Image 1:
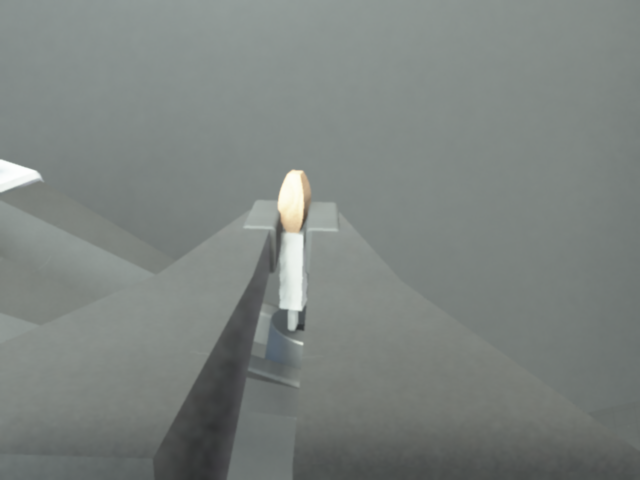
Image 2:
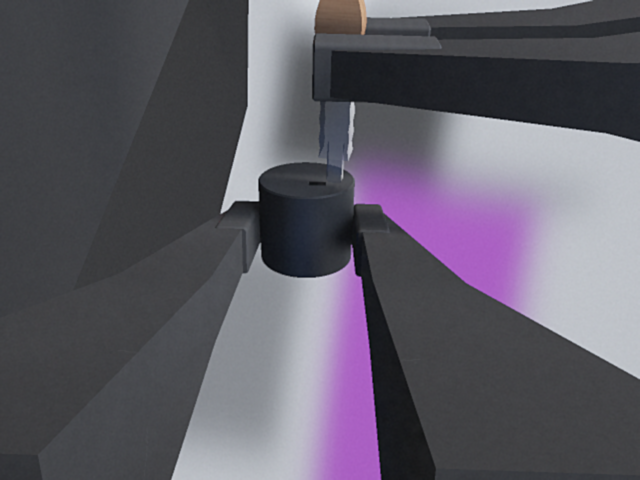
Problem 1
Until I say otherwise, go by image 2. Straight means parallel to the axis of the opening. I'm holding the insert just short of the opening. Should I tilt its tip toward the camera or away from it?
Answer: Toward the camera.

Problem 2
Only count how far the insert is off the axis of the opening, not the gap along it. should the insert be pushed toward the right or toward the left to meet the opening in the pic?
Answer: toward the left

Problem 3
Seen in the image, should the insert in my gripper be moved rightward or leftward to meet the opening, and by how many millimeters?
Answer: Leftward, 4.7 mm

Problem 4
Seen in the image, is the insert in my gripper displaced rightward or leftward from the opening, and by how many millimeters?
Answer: Rightward, 4.7 mm

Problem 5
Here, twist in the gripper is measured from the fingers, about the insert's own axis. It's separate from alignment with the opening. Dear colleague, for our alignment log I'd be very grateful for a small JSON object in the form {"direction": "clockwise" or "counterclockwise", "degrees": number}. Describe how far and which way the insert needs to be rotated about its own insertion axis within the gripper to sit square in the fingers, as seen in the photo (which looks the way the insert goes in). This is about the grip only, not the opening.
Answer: {"direction": "counterclockwise", "degrees": 10}

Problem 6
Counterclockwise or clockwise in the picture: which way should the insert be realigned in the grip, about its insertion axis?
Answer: counterclockwise

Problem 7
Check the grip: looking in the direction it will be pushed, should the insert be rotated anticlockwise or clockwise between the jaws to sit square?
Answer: It should be rotated anticlockwise between the jaws.

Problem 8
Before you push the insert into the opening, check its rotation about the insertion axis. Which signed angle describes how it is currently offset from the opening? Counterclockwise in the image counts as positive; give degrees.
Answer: -10°

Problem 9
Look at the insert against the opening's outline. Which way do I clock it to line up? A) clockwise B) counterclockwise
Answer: B

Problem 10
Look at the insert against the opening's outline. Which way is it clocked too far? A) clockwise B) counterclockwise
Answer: A

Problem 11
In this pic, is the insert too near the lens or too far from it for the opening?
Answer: Too near

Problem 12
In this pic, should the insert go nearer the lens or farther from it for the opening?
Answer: Farther
